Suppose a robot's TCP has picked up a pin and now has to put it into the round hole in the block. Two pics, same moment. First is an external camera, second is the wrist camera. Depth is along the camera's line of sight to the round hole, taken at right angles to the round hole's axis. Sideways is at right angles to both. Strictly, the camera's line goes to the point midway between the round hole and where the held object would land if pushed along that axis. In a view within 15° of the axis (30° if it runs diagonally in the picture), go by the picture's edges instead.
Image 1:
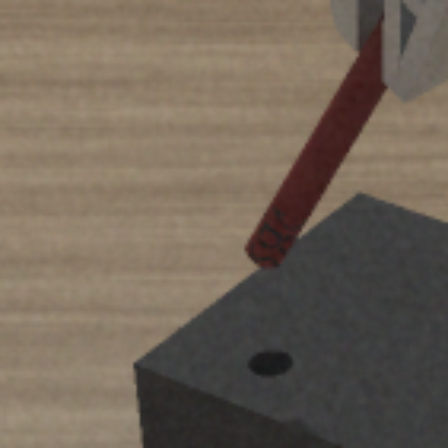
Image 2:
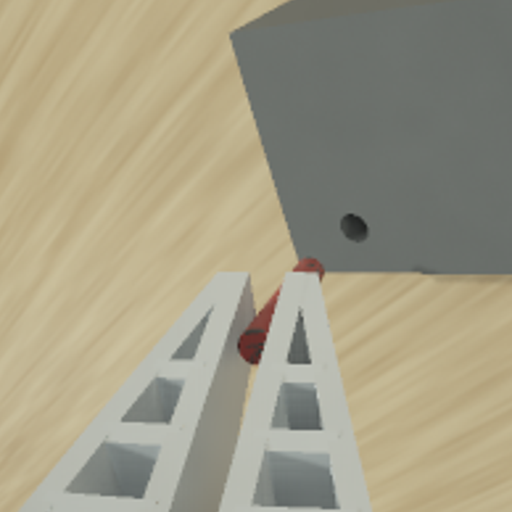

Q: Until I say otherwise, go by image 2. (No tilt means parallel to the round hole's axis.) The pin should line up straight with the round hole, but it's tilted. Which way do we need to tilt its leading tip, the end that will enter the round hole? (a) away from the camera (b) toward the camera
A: b
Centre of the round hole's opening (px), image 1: [270, 363]
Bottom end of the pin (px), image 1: [262, 256]
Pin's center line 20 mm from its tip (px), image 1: [330, 141]
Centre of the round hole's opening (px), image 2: [354, 228]
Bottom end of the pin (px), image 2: [309, 271]
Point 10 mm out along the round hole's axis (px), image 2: [328, 253]
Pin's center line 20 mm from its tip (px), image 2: [290, 299]
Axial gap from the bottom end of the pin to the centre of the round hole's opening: 16.6 mm
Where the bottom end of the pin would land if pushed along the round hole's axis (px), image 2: [353, 227]
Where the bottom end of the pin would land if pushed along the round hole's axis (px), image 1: [270, 362]
